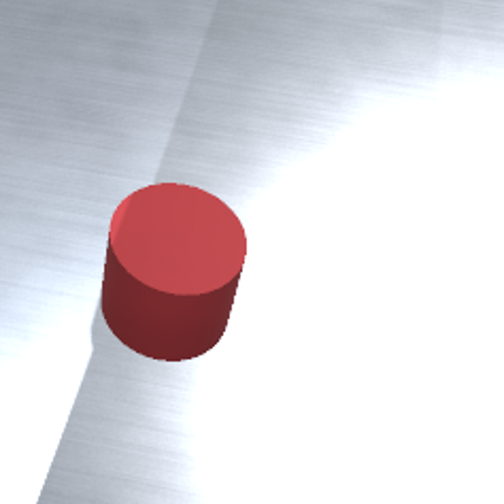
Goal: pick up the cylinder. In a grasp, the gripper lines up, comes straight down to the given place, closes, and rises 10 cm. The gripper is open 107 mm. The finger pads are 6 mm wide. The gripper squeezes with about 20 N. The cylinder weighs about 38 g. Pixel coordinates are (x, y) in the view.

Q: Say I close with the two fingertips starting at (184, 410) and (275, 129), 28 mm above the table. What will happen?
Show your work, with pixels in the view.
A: Way in: clear.
The fingers overlap it by 7 mm from their tips.
They meet a corner or a slope.
That's too steep for friction to hold.
Answer: It slips out as the fingers close.
